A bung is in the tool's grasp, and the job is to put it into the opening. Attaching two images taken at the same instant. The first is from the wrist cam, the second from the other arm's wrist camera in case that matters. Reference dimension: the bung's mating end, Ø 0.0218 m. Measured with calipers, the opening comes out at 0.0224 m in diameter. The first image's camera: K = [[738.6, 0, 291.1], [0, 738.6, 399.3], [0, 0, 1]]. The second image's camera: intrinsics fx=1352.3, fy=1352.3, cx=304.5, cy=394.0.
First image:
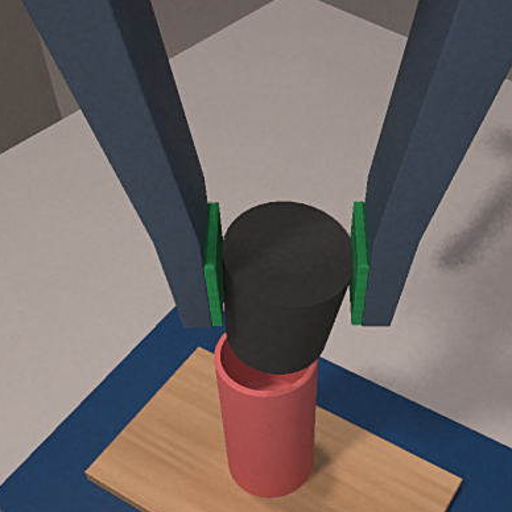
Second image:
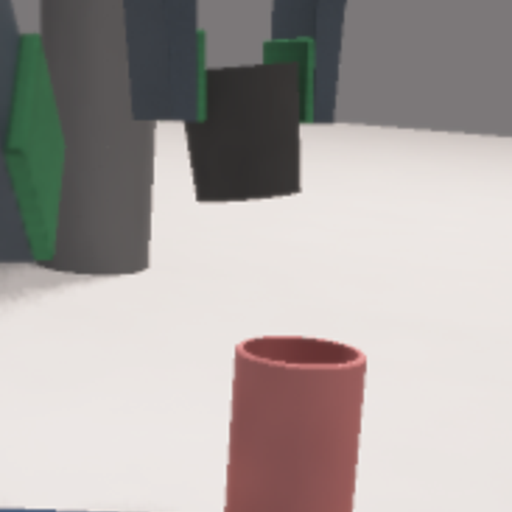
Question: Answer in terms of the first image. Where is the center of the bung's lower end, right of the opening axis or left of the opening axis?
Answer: Right
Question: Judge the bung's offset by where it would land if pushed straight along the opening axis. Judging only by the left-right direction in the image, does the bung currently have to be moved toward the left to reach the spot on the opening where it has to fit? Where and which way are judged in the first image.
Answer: Yes
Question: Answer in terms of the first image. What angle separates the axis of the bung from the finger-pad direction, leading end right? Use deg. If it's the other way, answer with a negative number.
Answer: -6
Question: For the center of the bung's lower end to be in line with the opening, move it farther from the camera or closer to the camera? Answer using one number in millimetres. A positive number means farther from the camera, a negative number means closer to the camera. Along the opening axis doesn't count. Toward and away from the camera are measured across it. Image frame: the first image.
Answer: +16
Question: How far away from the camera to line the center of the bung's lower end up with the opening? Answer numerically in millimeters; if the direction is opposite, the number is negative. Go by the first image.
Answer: +16
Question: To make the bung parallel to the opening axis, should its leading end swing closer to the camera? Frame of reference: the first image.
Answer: Yes
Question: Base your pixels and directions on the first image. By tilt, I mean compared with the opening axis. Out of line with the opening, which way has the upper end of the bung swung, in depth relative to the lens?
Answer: Toward the lens
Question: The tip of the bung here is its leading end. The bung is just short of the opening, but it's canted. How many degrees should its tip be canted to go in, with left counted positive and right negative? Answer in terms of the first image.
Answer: -6°
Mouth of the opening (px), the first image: [266, 353]
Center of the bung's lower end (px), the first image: [276, 330]
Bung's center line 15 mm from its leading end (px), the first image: [284, 284]
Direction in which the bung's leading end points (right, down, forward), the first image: [-0.11, 0.47, 0.87]
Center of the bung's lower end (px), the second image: [249, 196]
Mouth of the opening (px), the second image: [301, 350]
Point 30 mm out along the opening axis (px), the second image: [313, 192]
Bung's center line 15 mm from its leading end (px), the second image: [241, 117]
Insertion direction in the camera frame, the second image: [-0.08, 0.96, 0.26]
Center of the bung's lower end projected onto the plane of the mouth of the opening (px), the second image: [239, 332]
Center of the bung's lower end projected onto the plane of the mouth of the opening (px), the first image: [278, 408]
